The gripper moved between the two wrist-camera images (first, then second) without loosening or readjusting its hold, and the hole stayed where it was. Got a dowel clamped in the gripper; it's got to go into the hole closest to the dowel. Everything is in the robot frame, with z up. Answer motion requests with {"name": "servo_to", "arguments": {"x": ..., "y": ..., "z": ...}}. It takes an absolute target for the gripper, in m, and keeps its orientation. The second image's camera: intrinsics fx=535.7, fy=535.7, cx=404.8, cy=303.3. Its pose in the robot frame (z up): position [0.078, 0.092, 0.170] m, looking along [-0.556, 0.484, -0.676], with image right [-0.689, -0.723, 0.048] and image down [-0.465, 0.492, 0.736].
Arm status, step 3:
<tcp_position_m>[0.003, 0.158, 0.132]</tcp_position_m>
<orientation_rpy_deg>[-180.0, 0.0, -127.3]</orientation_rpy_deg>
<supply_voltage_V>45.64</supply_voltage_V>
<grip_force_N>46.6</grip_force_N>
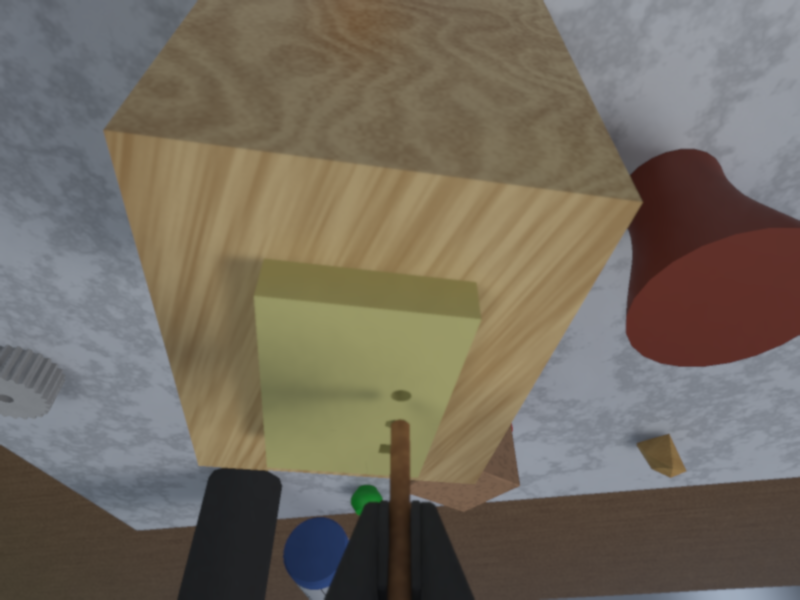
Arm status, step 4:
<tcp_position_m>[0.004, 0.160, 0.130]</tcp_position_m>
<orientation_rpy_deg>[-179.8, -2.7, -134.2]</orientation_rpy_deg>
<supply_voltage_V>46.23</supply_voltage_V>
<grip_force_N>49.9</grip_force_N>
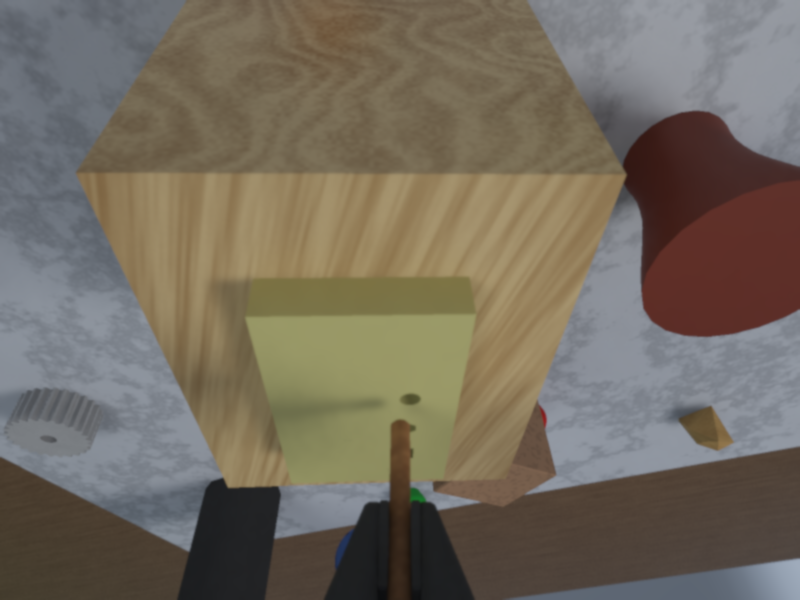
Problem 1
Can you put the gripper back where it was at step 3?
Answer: {"name": "servo_to", "arguments": {"x": 0.003, "y": 0.158, "z": 0.132}}
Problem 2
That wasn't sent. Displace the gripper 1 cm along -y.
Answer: {"name": "servo_to", "arguments": {"x": 0.004, "y": 0.150, "z": 0.130}}
